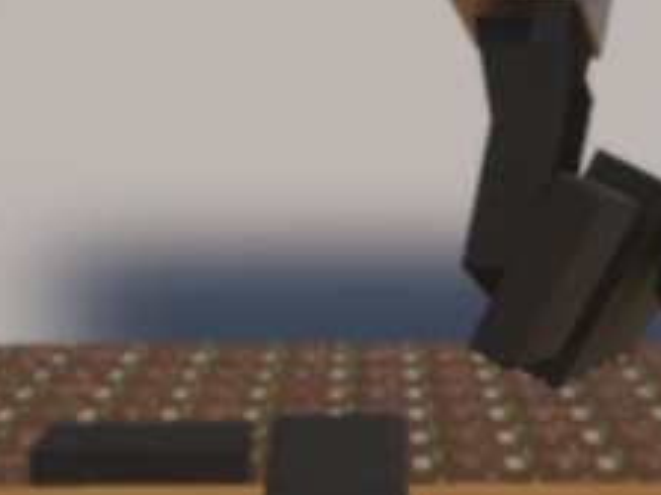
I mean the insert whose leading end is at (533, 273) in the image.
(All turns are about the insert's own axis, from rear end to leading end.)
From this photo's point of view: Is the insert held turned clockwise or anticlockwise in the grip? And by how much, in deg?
21 degrees clockwise

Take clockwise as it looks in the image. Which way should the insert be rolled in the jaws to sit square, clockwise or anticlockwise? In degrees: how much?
21 degrees anticlockwise

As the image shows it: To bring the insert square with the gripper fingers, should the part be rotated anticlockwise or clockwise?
anticlockwise
